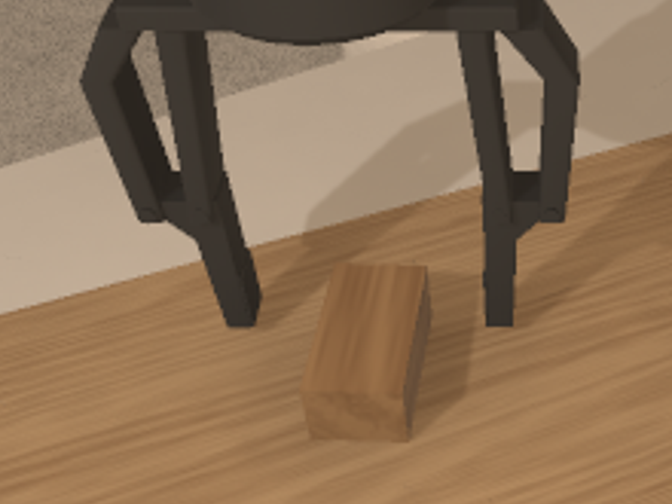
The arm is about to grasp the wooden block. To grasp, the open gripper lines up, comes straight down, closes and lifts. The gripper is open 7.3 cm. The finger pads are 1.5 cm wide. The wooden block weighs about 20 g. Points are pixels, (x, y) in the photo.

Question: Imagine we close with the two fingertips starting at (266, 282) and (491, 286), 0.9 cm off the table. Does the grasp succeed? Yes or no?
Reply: Yes
